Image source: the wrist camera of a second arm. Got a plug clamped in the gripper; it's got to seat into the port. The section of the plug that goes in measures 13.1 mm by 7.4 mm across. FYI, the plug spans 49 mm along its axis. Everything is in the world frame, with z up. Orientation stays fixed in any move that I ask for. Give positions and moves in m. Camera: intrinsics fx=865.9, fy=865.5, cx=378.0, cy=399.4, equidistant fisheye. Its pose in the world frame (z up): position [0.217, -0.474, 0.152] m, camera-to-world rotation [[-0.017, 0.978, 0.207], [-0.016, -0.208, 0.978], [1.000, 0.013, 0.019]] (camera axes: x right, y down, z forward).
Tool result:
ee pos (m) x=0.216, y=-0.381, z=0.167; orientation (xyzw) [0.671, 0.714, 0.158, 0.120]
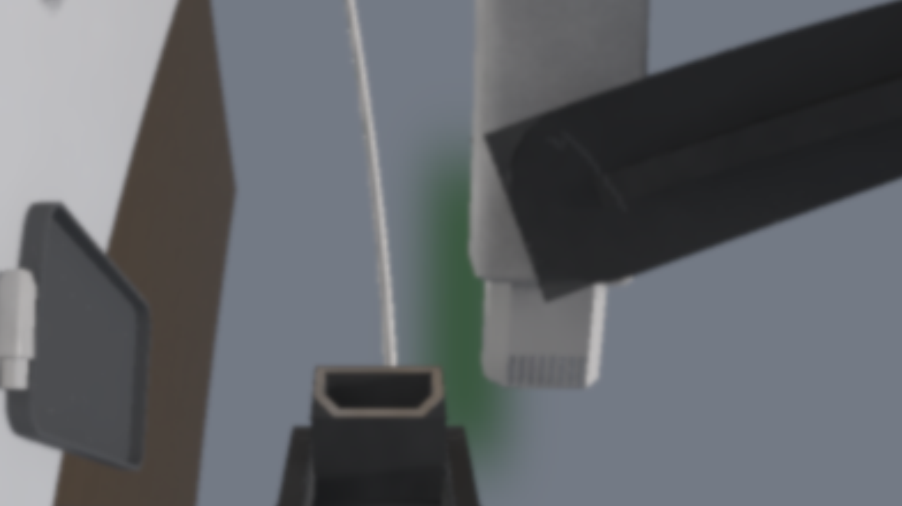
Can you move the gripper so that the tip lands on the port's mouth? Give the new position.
x=0.220, y=-0.373, z=0.148
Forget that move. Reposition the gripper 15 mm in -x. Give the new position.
x=0.201, y=-0.381, z=0.167
